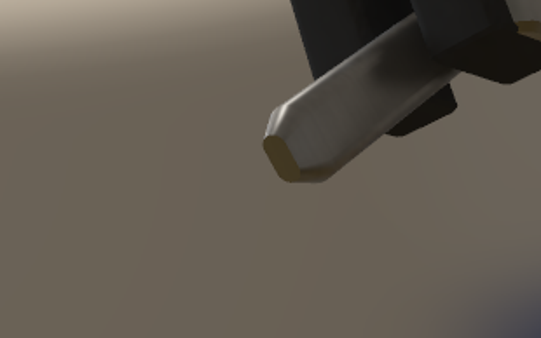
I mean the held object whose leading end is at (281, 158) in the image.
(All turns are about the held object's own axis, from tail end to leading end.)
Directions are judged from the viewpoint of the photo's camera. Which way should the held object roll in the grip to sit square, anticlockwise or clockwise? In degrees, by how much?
Anticlockwise, 7°

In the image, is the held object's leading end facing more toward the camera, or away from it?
Toward
